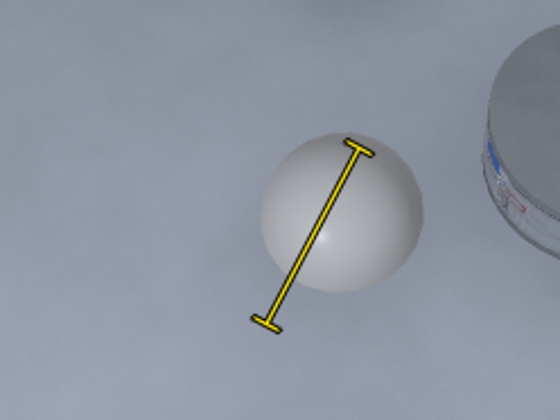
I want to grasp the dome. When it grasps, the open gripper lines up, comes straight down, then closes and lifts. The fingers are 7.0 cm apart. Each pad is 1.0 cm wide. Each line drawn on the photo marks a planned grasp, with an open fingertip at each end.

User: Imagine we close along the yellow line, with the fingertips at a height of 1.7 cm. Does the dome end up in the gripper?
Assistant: No
